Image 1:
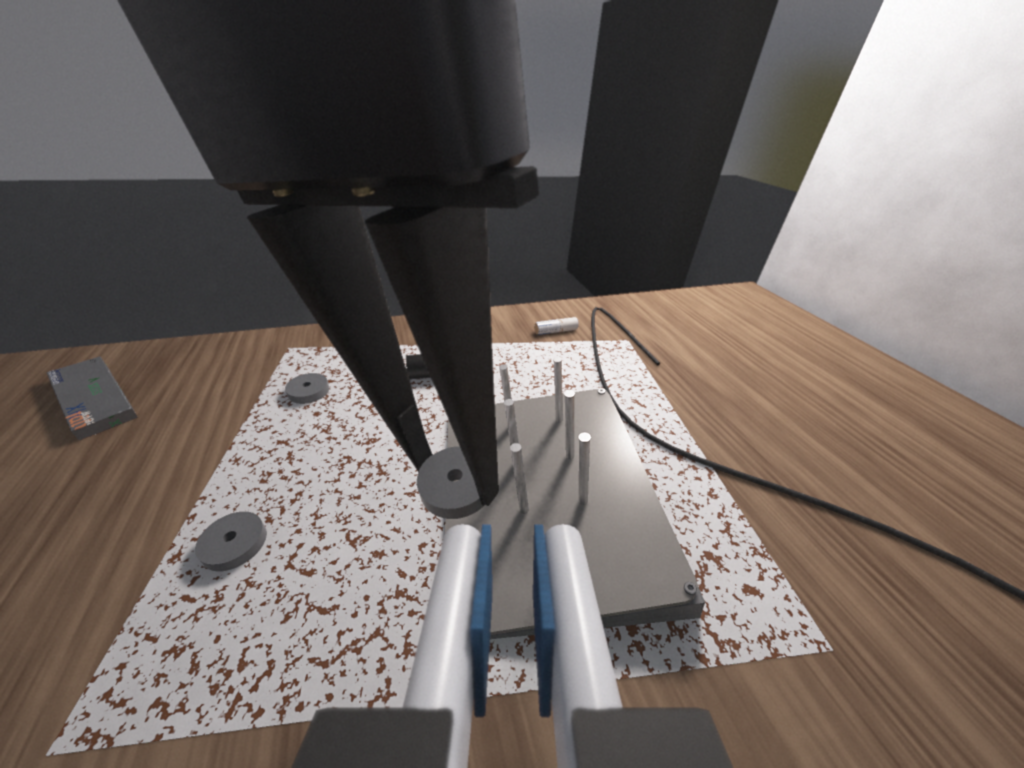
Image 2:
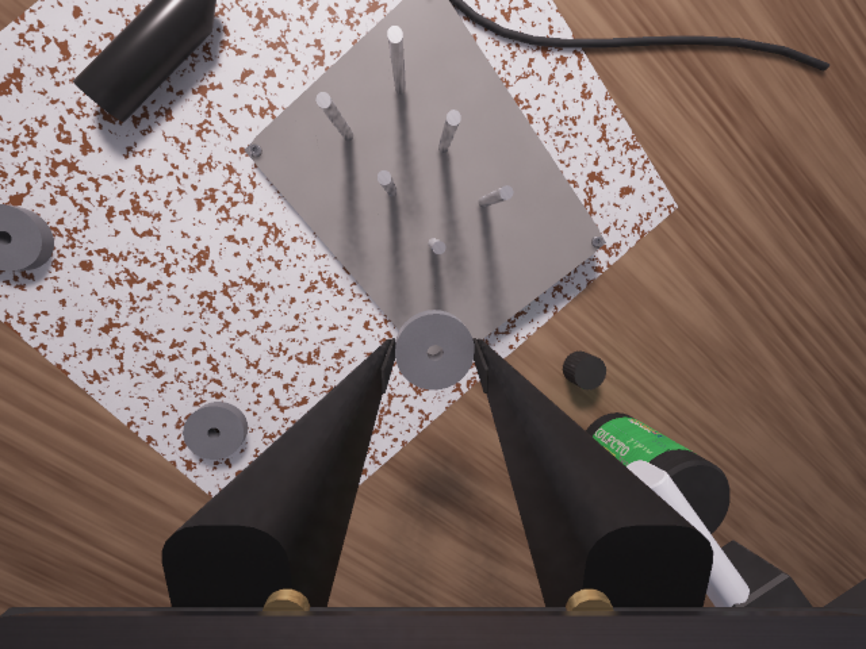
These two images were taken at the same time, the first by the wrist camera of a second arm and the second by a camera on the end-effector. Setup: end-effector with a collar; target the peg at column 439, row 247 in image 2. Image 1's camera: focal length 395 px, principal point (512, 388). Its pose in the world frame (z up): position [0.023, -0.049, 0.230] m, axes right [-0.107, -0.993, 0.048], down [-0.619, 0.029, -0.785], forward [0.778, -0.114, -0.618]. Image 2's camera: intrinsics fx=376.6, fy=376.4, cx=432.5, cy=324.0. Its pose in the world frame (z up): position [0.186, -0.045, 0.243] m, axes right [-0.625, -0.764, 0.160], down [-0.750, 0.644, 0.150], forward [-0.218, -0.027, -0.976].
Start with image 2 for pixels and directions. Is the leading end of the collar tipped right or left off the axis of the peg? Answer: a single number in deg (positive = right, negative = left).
-3

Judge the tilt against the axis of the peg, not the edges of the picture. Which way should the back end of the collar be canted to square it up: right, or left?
It should be canted left.

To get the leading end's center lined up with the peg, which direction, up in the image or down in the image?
up

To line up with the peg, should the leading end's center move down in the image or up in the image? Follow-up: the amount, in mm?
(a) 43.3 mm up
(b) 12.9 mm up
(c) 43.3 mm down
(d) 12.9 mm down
a

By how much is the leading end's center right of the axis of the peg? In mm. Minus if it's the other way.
-3.4
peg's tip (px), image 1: (515, 447)
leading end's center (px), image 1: (457, 486)
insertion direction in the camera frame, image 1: [0.10, 0.77, 0.63]
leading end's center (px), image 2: (433, 347)
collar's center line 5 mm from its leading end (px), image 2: (434, 350)
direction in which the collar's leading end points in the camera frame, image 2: [-0.11, -0.24, 0.97]
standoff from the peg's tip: 14.1 mm
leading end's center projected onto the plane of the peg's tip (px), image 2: (431, 338)
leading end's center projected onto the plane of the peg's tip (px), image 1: (462, 504)
